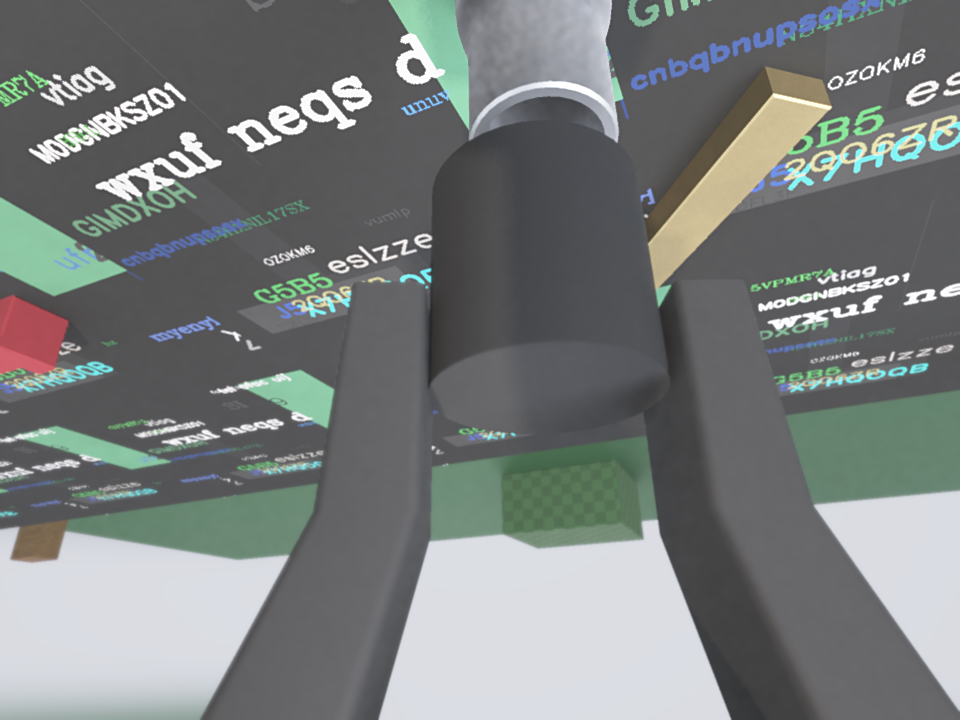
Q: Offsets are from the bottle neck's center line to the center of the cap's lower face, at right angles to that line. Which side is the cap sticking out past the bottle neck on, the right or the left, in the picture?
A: left
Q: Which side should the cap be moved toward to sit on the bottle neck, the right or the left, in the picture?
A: right
